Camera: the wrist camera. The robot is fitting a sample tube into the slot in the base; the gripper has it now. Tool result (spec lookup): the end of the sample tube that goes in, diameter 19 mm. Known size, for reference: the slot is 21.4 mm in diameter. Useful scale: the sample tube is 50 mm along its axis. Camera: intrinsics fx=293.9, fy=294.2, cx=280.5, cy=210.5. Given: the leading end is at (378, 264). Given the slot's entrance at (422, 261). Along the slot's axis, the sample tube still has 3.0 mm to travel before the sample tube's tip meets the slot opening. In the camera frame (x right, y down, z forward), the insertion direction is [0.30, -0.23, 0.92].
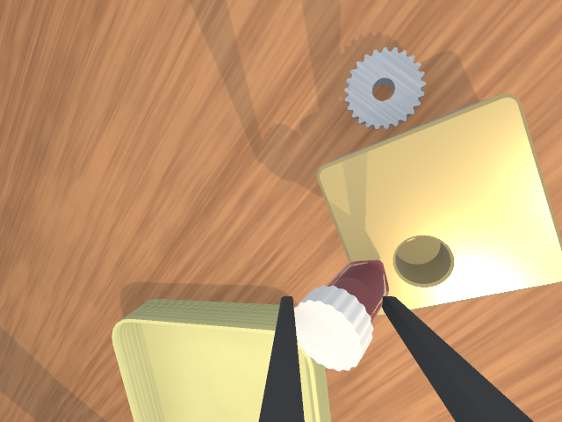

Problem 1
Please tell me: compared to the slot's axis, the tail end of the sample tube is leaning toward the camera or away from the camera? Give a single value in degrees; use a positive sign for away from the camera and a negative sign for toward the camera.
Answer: 0

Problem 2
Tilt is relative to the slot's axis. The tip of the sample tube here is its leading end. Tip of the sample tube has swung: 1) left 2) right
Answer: 2

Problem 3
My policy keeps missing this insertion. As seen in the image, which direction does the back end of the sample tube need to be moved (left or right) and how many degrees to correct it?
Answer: Right, 19 degrees

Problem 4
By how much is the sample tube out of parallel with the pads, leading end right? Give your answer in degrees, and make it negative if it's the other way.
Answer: 35

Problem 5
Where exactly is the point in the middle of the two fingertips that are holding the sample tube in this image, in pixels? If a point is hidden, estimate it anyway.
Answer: (337, 302)

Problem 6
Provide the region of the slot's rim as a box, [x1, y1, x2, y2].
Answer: [395, 237, 451, 285]

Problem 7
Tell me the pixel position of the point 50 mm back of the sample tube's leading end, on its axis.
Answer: (324, 335)

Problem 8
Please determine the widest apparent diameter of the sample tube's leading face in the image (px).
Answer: 12 px

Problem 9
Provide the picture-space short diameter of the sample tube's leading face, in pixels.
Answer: 9 px

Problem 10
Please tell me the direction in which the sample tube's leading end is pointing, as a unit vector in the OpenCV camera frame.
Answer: [0.58, -0.28, 0.77]

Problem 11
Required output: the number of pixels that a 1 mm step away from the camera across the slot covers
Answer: 2.2

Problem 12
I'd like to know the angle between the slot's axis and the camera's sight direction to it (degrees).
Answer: 24 degrees

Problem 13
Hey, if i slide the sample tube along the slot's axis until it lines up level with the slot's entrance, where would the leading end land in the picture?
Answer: (378, 262)
